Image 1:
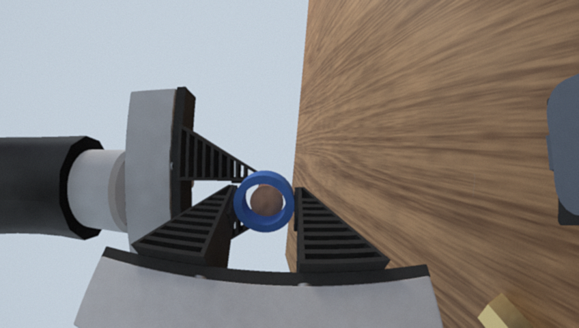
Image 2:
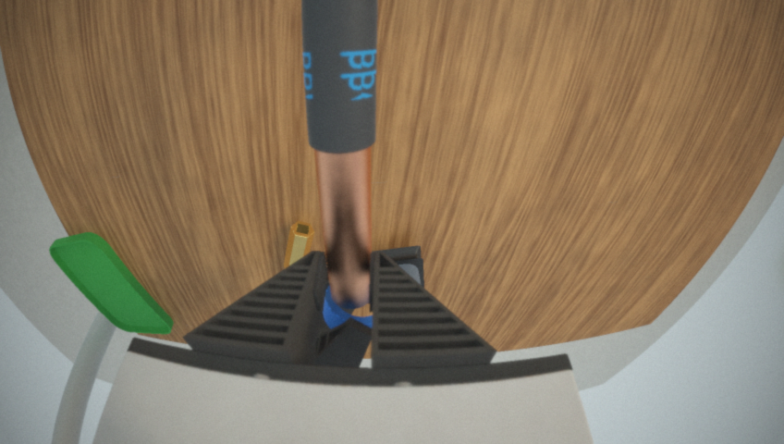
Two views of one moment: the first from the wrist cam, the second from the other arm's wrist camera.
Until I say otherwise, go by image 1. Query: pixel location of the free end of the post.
(266, 202)
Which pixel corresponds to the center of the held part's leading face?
(265, 197)
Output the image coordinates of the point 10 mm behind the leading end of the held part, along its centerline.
(263, 205)
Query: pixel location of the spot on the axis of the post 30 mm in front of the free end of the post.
(262, 214)
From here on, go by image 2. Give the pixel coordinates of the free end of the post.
(351, 293)
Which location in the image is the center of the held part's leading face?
(358, 298)
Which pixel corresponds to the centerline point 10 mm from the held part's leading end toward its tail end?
(354, 314)
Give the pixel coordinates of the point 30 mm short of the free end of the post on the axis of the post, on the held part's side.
(355, 335)
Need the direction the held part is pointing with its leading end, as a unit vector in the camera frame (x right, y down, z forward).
[0.23, -0.83, -0.51]
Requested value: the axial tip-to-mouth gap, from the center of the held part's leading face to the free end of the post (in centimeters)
0.29
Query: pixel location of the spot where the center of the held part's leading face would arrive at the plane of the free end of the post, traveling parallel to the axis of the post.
(358, 293)
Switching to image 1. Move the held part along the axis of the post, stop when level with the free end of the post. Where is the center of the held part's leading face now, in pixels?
(266, 197)
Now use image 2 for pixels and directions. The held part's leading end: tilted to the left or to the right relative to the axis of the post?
Right
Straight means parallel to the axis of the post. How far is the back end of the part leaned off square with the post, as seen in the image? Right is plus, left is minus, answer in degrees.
-12°
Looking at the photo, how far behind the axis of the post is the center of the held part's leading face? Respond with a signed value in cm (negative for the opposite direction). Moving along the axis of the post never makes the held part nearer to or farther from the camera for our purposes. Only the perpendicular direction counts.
-0.05
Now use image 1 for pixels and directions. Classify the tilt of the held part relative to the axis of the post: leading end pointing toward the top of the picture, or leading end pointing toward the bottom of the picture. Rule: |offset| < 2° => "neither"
Up
